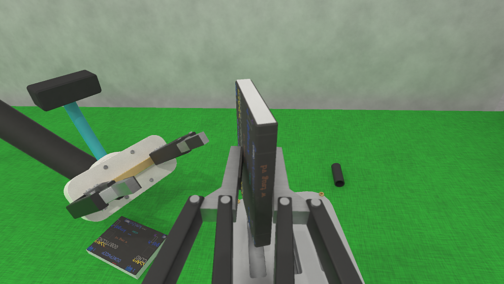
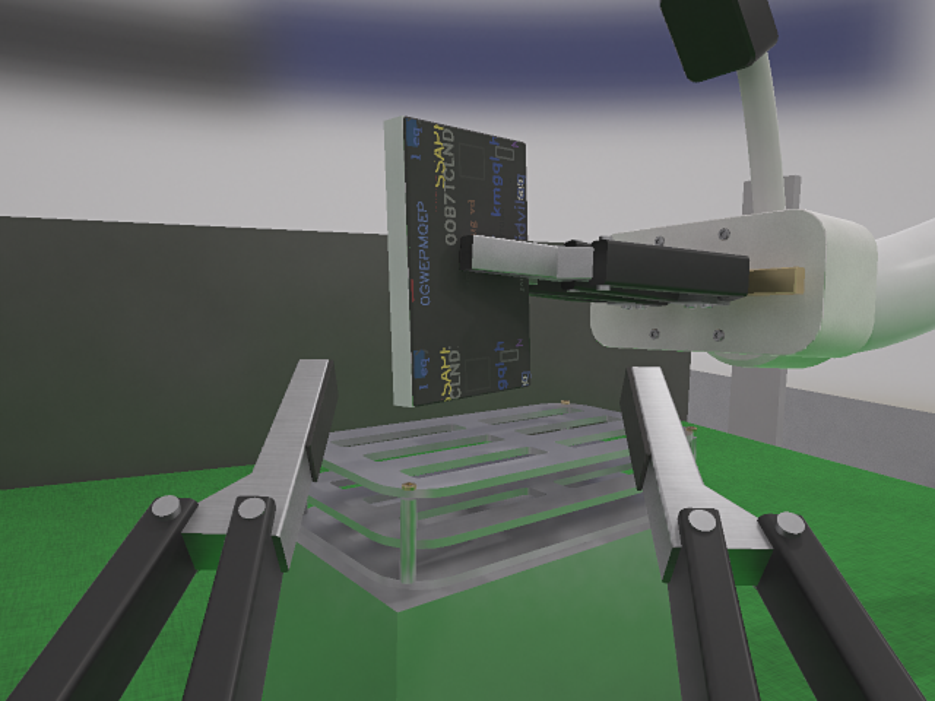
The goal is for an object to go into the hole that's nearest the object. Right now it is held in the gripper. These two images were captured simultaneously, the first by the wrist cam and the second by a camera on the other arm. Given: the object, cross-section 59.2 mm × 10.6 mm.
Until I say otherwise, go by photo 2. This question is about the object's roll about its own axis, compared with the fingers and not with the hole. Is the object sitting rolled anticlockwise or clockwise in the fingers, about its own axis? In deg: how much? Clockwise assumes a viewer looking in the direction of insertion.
14° anticlockwise
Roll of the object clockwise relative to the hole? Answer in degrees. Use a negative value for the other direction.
-9
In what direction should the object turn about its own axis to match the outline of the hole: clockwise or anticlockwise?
Clockwise
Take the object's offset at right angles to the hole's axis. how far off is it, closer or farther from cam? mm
closer, 3.4 mm
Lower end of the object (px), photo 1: (253, 211)
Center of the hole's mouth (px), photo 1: (255, 238)
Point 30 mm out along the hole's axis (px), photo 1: (253, 211)
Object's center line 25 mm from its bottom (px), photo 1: (253, 185)
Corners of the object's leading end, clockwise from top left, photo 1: (239, 184), (250, 183), (269, 245), (255, 247)
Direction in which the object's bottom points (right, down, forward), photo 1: [0.00, 0.84, 0.55]
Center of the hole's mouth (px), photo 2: (478, 461)
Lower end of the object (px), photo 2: (467, 394)
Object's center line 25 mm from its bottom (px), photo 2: (465, 321)
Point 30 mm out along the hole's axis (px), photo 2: (480, 376)
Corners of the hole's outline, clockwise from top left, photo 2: (396, 470), (529, 446), (550, 452), (416, 478)
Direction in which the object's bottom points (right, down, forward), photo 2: [0.03, 1.00, 0.08]
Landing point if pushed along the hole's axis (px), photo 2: (465, 463)
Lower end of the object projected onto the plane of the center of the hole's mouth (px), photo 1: (254, 231)
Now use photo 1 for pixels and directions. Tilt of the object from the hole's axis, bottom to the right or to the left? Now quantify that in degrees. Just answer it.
3° left
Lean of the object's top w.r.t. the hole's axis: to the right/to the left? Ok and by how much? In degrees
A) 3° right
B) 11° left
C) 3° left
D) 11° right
A
